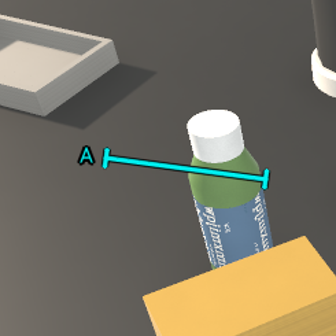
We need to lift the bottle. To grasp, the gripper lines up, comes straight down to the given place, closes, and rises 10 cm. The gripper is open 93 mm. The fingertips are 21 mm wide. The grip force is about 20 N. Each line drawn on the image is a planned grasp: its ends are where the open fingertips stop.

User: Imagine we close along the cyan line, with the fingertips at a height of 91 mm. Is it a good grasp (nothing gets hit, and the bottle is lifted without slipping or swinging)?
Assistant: No.
